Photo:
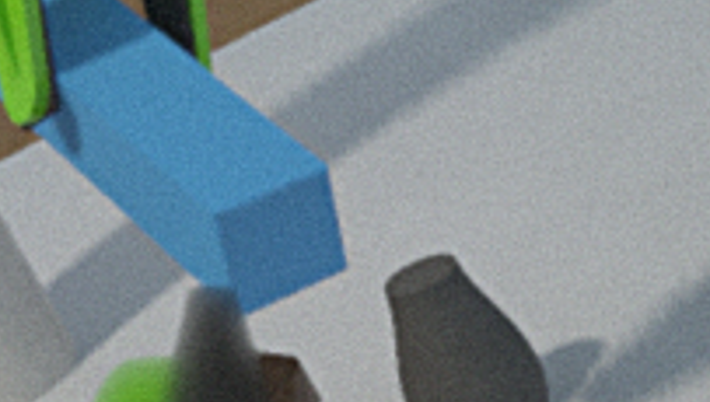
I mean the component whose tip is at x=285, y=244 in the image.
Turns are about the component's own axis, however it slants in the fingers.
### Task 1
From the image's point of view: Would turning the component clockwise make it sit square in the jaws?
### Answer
yes
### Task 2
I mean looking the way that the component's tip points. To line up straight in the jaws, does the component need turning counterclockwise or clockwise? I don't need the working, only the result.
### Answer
counterclockwise
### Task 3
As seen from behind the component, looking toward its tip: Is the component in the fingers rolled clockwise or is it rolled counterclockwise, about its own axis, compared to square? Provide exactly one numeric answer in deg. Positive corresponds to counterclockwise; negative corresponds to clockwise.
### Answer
-22
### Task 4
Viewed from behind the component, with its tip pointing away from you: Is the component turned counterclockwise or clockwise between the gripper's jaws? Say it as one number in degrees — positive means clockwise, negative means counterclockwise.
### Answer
22
